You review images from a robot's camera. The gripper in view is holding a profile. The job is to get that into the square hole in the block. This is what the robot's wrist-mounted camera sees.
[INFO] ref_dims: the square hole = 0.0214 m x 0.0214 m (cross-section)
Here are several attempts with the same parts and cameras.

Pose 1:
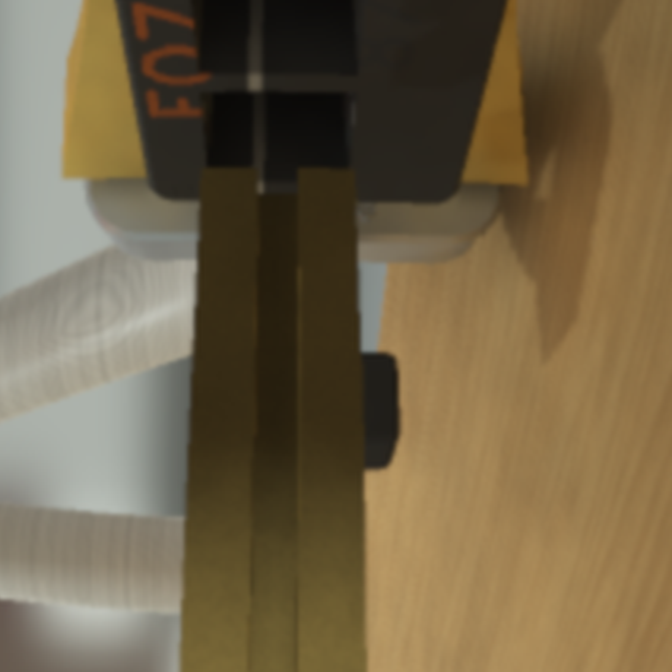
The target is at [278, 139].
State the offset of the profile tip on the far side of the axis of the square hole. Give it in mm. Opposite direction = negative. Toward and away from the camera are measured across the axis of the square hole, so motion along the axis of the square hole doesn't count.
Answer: 0.0
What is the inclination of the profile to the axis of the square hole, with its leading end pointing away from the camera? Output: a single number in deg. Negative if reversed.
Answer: 0
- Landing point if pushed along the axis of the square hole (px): [278, 139]

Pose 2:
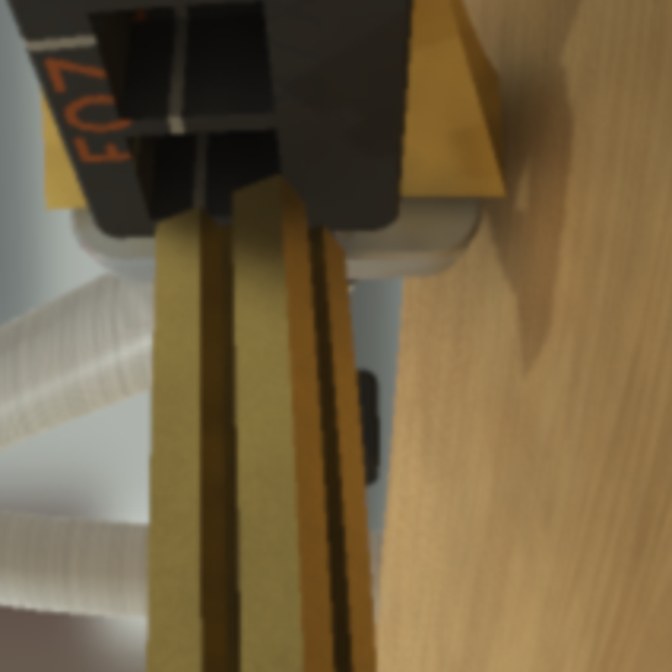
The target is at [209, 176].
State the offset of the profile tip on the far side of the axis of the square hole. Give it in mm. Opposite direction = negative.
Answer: 1.4
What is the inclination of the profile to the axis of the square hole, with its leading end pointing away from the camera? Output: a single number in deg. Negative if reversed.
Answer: 5
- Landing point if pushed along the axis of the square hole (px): [253, 183]

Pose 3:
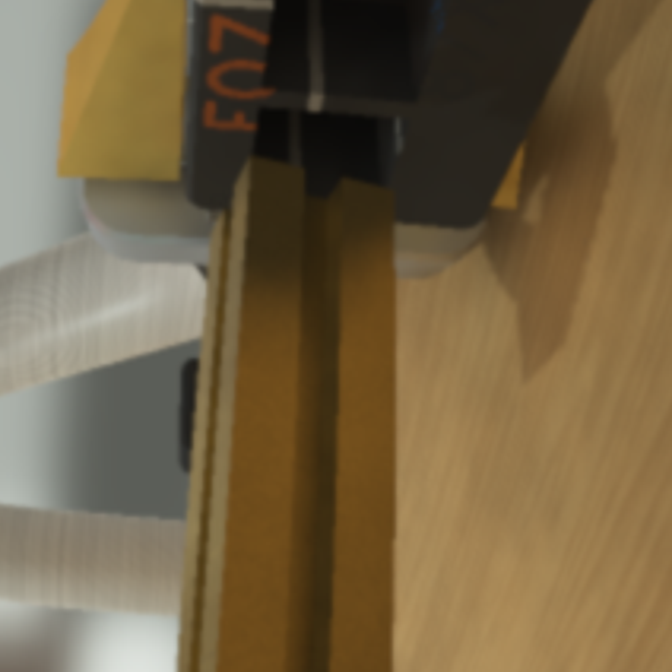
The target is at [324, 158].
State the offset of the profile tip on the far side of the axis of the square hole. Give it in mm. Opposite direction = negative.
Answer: -3.3
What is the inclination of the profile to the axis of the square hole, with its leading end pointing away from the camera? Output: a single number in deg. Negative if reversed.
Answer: 0
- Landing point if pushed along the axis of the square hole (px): [298, 144]

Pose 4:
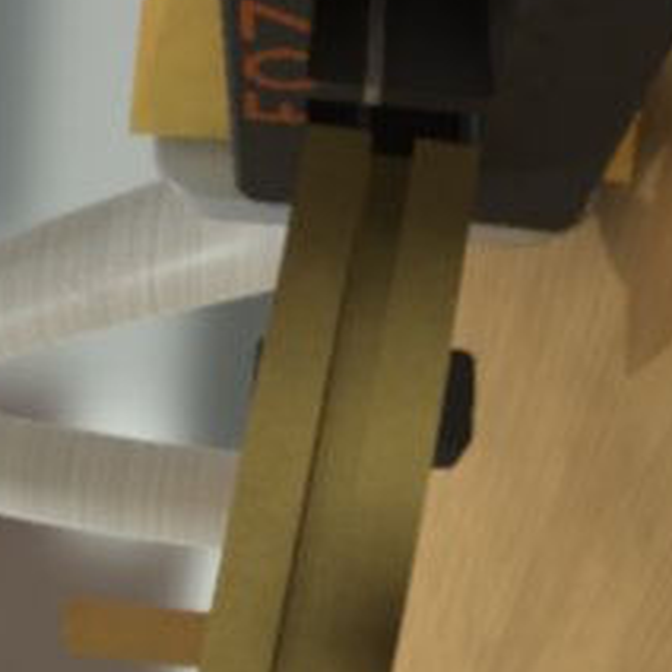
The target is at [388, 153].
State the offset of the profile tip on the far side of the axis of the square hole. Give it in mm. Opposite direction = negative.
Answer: -2.1
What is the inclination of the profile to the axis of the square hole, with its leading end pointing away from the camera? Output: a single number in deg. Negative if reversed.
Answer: -6
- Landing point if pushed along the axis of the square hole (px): [395, 145]

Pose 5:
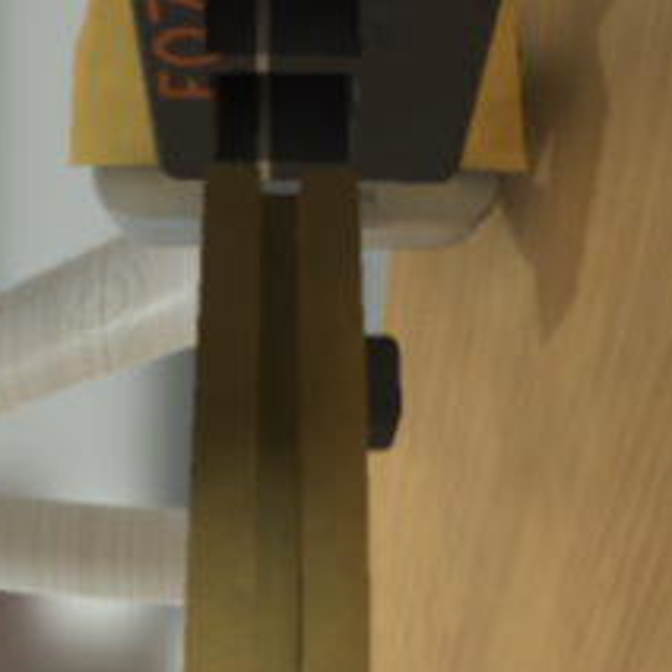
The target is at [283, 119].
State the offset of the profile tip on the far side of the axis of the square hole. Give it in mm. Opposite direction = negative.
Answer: -2.3
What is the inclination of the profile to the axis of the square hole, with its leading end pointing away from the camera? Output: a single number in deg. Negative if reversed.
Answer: 0
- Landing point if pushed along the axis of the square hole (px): [277, 109]

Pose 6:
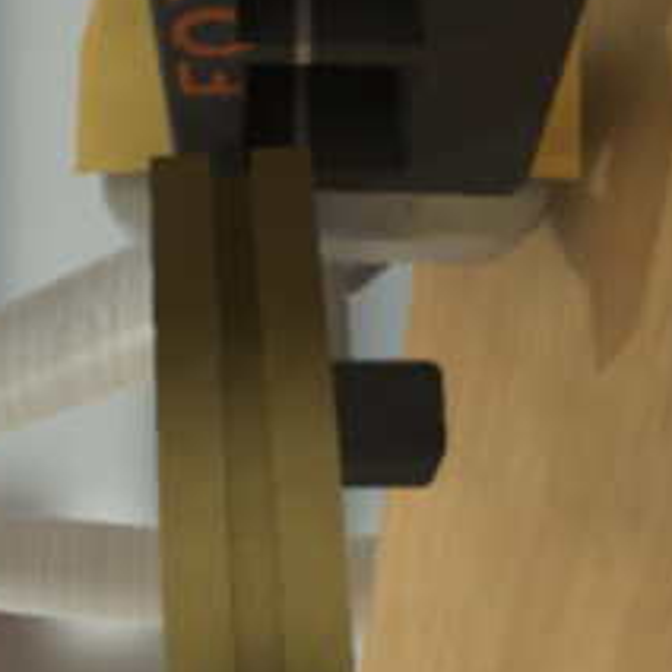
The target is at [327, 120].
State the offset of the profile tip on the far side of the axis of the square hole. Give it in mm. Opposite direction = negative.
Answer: 10.2
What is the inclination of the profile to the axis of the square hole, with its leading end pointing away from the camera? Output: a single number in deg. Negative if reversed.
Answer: -5
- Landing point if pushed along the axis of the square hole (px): [232, 168]

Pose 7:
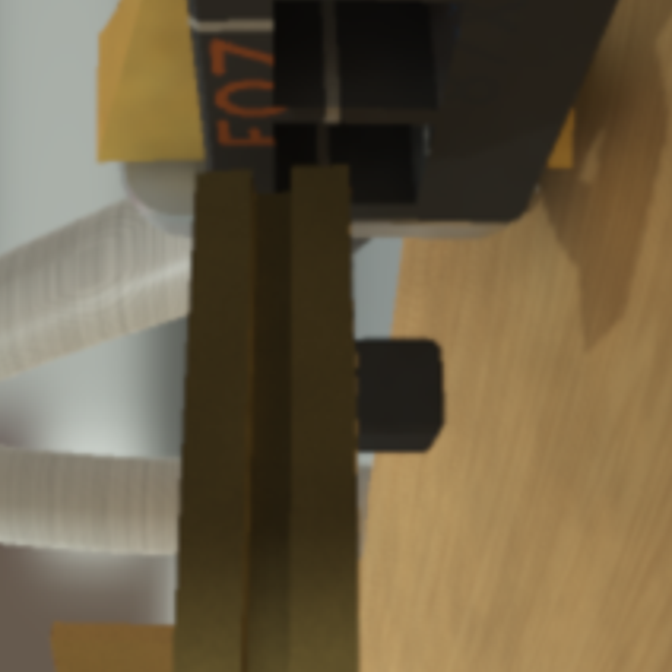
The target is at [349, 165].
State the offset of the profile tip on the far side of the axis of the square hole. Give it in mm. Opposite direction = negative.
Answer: 0.7
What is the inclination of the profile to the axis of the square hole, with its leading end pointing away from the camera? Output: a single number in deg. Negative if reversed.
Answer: 5
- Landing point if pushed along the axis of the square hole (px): [277, 169]

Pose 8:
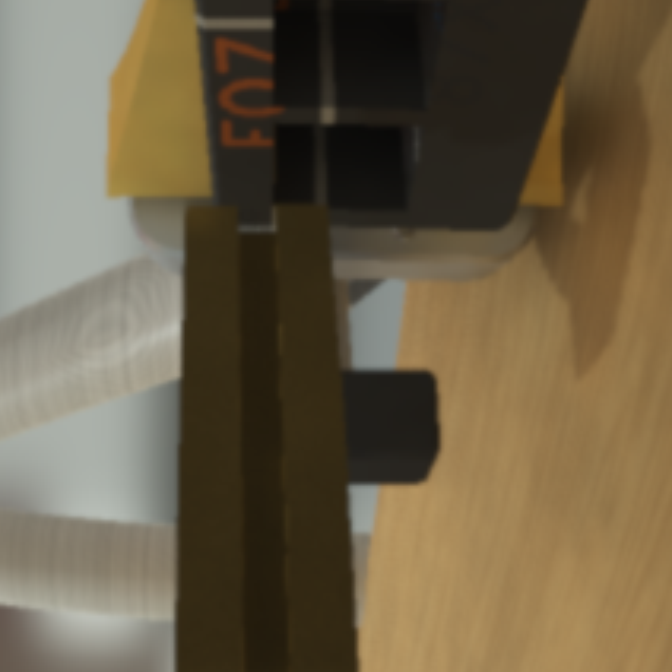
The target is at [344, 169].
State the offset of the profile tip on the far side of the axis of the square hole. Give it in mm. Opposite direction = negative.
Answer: 4.4
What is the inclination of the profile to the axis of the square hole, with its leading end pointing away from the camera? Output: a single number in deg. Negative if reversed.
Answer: 8
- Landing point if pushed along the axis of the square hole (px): [258, 186]
